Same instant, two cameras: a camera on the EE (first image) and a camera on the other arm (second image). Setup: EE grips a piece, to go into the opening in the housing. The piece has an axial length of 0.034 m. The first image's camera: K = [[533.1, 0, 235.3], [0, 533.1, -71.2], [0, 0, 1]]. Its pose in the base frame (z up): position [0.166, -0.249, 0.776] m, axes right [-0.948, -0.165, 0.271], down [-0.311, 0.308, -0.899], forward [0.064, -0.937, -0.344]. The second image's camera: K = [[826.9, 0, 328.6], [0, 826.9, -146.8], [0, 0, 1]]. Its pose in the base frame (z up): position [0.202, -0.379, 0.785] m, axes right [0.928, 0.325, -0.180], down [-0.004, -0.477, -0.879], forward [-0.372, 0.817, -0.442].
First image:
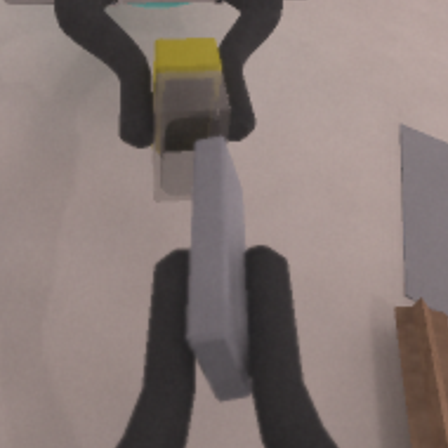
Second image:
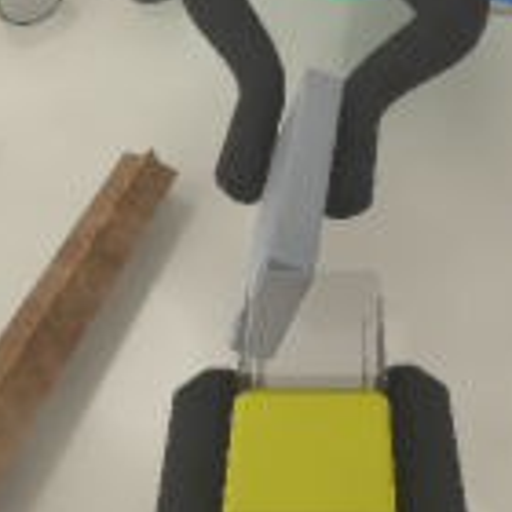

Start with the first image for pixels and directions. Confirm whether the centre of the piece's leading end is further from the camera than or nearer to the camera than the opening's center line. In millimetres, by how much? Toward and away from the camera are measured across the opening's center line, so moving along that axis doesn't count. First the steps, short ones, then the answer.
The first image: tip at (219, 165), opening at (190, 157)
The second image: tip at (267, 316), opening at (313, 349)
Let g be the gap along the axis, d the offset away from the first image's camera, and s the offset to the right in the first image
s ≈ 5.3 mm
In the first image it looks 2.2 mm out along the axis: 0.76 g + 0.66 d - 0.02 s = 2.2
In the second image it looks 3.1 mm out along the axis: 0.82 g - 0.57 d + 0.08 s = 3.1
Solving: g = 3.2 mm, d = -0.1 mm
=> 0.1 mm nearer
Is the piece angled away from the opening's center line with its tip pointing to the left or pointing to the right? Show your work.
Tip at (219, 165)
30 mm back along its center line: (221, 340)
If it were straight, that would be at (246, 339)
The difference has a component of 24.7 px to the left
At about 7.08 px/mm, that's 24.7 / 7.08 = 3.5 mm
Its back end leans asin(3.5 / 30) = 7° that way, so its tip points to the right
=> right
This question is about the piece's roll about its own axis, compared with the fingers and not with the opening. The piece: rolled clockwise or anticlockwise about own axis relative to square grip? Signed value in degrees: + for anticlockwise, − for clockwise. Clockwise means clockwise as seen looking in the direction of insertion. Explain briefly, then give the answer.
Across its tip, its midline runs from (208, 167) to (230, 163)
Square in the fingers, that would run from (207, 166) to (230, 165)
So it's rolled about 13° anticlockwise
=> 13
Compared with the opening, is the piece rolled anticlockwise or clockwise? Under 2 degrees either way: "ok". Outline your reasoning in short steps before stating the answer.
Across its tip, its midline runs from (208, 167) to (230, 163)
Matched to the opening, that would run from (207, 165) to (230, 166)
So it's rolled about 19° anticlockwise
=> anticlockwise
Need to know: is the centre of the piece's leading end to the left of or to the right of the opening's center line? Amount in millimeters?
5.3 mm right
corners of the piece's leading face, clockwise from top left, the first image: (198, 140), (220, 135), (239, 189), (217, 193)
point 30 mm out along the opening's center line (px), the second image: (316, 148)
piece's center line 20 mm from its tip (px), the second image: (295, 180)
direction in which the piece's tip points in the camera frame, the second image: [-0.12, 0.41, -0.91]
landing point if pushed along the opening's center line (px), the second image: (266, 343)
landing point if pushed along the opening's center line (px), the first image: (217, 152)
